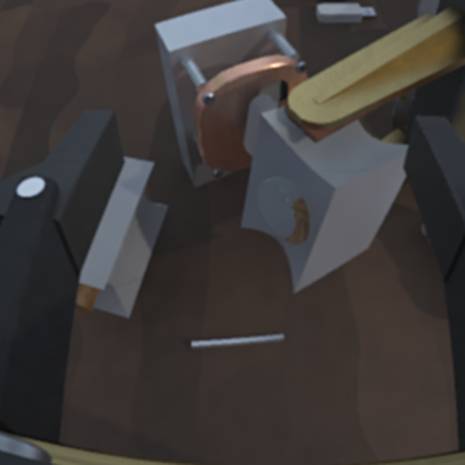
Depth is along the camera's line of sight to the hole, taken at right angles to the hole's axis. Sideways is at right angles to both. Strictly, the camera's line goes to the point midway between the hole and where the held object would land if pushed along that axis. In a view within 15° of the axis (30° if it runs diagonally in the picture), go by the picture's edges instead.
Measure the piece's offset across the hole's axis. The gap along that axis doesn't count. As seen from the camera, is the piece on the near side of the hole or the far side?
near
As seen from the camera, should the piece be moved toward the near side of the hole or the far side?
far
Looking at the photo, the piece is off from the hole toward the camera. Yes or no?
Yes
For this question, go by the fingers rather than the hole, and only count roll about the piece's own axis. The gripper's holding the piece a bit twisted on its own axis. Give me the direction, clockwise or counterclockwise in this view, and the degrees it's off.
Clockwise, 12°
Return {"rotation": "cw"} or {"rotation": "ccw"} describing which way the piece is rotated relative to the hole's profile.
{"rotation": "cw"}
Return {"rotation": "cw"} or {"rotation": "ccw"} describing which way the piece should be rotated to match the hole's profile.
{"rotation": "ccw"}
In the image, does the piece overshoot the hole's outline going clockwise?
Yes.
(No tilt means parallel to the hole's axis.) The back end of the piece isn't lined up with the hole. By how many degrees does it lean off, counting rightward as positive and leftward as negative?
+9°
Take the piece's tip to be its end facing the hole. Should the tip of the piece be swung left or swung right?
It should be swung right.
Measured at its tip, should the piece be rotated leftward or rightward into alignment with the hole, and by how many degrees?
Rightward, 9°
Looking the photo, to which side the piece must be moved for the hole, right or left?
Right
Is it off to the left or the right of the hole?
left
